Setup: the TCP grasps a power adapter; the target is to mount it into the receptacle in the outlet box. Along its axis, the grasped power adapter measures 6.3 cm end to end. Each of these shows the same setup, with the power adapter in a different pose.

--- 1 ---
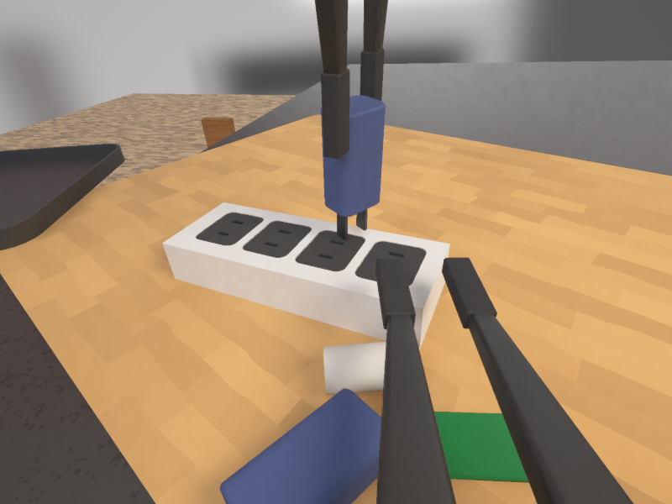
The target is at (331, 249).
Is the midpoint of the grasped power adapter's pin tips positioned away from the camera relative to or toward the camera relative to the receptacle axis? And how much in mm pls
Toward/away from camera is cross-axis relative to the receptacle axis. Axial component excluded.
away, 11.7 mm
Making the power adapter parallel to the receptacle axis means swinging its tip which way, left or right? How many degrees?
right, 2.1°
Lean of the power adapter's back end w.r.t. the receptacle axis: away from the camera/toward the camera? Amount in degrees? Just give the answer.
toward, 4.7°
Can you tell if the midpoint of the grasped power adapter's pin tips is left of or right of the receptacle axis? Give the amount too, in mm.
right, 10.5 mm
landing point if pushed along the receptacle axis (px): (352, 235)
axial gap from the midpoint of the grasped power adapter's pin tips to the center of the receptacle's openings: 1.2 mm

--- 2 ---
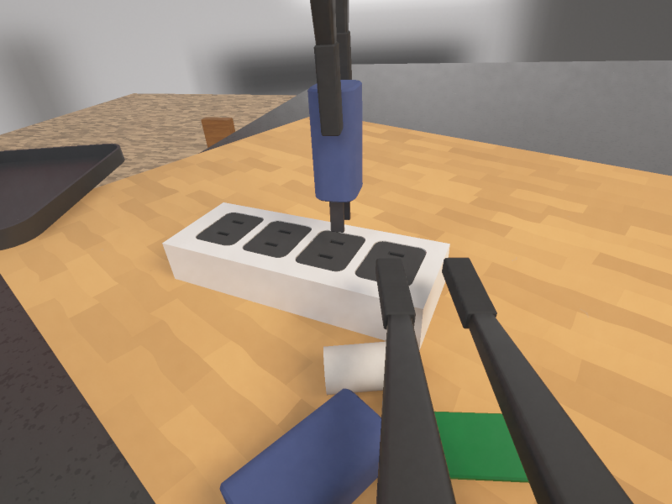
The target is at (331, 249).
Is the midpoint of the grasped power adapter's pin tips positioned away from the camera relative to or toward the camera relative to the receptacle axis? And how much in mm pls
away, 7.3 mm
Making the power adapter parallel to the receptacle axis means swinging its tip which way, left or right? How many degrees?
right, 0.9°
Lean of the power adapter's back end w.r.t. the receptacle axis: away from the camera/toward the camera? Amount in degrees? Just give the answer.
away, 1.9°
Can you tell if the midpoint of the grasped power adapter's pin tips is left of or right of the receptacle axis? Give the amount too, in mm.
right, 5.4 mm
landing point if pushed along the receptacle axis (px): (341, 240)
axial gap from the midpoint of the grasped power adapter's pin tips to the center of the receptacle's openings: 8.3 mm

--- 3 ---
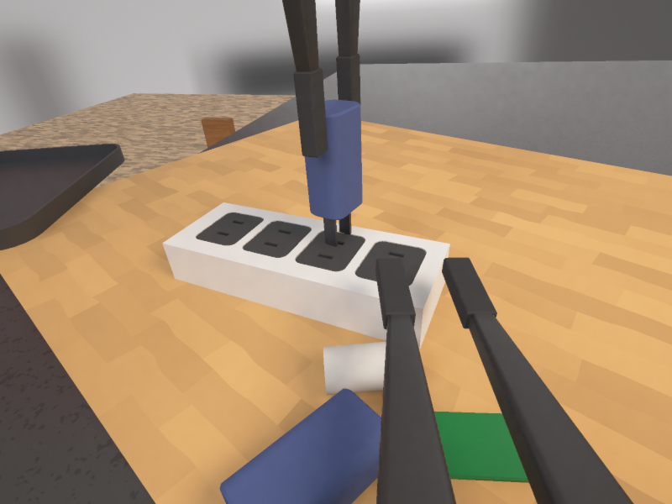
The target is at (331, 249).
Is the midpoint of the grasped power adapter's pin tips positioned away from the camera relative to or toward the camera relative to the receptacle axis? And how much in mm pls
away, 8.3 mm
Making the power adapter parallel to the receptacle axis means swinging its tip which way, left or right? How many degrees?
0.0°
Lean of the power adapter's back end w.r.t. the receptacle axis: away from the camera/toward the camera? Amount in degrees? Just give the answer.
0.0°
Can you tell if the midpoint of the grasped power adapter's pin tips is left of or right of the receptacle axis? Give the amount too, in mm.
right, 3.9 mm
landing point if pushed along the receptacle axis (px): (338, 239)
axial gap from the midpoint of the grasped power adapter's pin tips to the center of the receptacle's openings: 0.1 mm

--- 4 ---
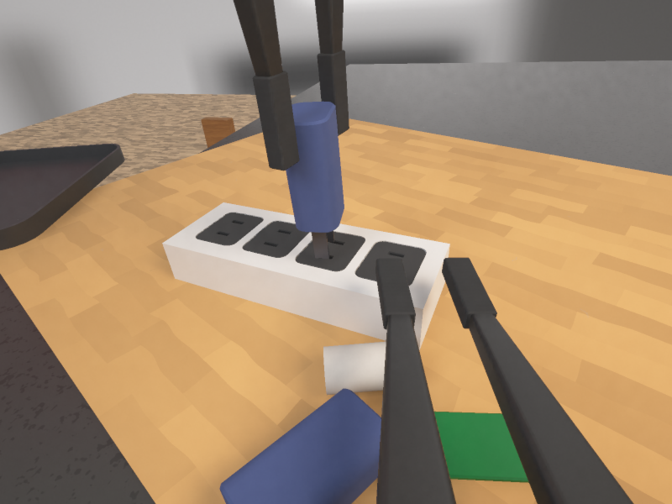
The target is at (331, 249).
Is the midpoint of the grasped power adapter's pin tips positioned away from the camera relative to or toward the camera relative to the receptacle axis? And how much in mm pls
toward, 5.0 mm
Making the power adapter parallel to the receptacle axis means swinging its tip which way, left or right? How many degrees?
left, 2.2°
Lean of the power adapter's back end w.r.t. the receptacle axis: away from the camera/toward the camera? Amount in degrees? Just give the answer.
toward, 3.5°
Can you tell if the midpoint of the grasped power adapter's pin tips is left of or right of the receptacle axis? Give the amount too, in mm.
left, 2.8 mm
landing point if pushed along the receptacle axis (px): (325, 255)
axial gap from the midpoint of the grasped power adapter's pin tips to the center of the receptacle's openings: 3.2 mm

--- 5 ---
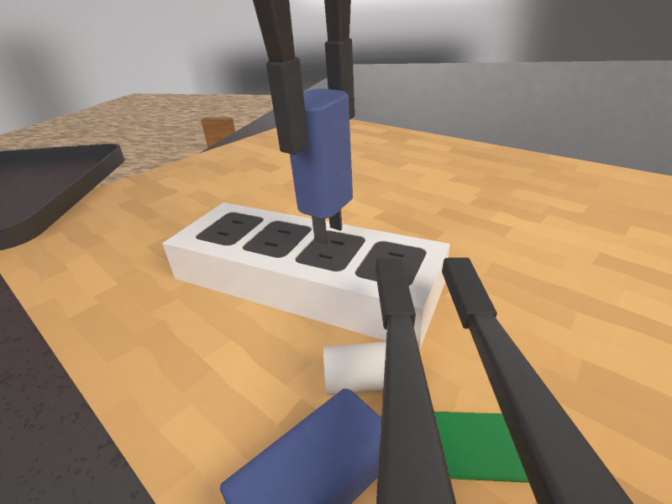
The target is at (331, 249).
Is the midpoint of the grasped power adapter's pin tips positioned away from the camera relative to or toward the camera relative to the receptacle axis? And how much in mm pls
away, 1.8 mm
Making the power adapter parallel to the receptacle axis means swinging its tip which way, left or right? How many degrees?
left, 0.9°
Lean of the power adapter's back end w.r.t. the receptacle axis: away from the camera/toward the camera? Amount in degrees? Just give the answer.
toward, 3.5°
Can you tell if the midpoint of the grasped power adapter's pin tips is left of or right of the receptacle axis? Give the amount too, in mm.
left, 0.7 mm
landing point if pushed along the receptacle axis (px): (329, 247)
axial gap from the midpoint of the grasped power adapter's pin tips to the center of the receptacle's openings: 6.3 mm

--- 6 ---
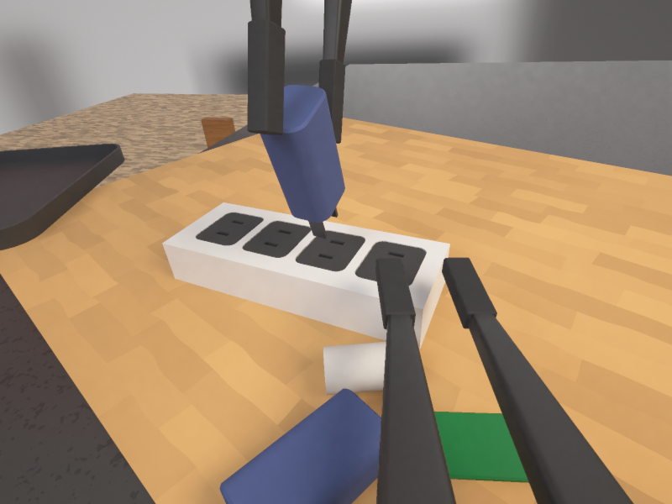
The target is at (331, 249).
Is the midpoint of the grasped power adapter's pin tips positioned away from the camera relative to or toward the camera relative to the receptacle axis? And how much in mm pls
toward, 0.1 mm
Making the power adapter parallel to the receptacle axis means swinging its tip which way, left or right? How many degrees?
left, 7.6°
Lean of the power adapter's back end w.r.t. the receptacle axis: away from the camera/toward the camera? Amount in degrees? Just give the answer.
toward, 20.5°
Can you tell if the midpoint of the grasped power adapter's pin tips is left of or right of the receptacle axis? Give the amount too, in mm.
left, 1.6 mm
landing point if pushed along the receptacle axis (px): (327, 249)
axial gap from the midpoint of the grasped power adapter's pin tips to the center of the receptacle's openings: 12.9 mm

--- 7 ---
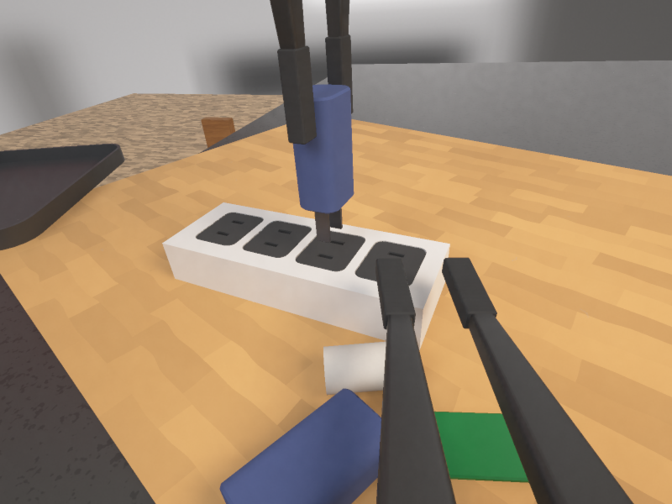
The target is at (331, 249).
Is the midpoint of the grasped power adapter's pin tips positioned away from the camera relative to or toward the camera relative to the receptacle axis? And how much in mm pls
0.0 mm
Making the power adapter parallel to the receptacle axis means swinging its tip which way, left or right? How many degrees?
0.0°
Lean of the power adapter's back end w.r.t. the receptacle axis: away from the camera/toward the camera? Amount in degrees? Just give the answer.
0.0°
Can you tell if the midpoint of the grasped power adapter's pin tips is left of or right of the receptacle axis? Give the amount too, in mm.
0.0 mm
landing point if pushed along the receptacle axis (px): (331, 249)
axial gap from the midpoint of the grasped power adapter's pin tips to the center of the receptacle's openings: 8.1 mm

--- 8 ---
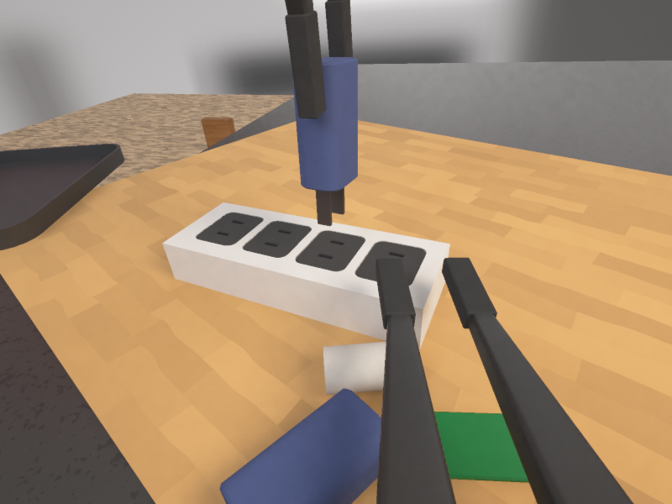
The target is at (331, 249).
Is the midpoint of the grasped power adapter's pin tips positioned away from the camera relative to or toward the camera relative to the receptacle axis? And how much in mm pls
toward, 4.7 mm
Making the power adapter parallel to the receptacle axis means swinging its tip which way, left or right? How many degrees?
right, 1.6°
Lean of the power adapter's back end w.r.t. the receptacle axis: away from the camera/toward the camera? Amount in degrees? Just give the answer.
away, 3.5°
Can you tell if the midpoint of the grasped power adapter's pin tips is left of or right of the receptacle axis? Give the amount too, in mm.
right, 1.1 mm
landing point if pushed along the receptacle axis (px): (334, 254)
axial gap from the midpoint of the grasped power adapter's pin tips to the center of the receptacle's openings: 18.7 mm
